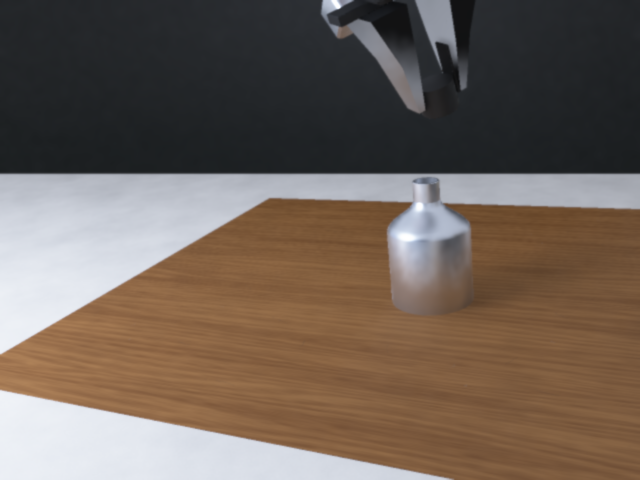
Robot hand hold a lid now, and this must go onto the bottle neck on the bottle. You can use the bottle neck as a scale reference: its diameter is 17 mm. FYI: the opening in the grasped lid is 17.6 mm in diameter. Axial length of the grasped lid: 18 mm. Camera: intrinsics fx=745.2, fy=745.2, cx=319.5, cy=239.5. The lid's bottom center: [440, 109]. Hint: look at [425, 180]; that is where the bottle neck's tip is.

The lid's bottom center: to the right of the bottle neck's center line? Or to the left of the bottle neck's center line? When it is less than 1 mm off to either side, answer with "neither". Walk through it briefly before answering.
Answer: Bottom at [440, 109], bottle neck at [425, 180]
Gap along the axis ≈ 45.5 mm
Pushed straight on, it lands at [444, 182]
Its miss has a component of 18.9 px right
Scale that way ≈ 1.62 px/mm
Offset = 18.9 / 1.62 = 11.7 mm
Answer: right
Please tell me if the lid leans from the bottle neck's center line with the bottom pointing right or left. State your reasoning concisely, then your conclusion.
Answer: Bottom at [440, 109]
10 mm back along its center line: [436, 94]
If it were straight, that would be at [440, 92]
The difference has a component of 3.4 px left
At about 1.71 px/mm, that's 3.4 / 1.71 = 2.0 mm
Its top leans asin(2.0 / 10) = 12° that way, so its bottom points right
Answer: right
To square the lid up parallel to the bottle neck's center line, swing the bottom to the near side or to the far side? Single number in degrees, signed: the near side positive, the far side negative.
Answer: 16
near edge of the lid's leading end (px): [442, 117]
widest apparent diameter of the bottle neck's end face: 27 px
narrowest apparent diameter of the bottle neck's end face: 7 px
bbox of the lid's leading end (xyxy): [422, 99, 459, 118]
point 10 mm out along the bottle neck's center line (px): [424, 165]
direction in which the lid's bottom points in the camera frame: [0.33, 0.79, 0.52]
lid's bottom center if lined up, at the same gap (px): [421, 108]
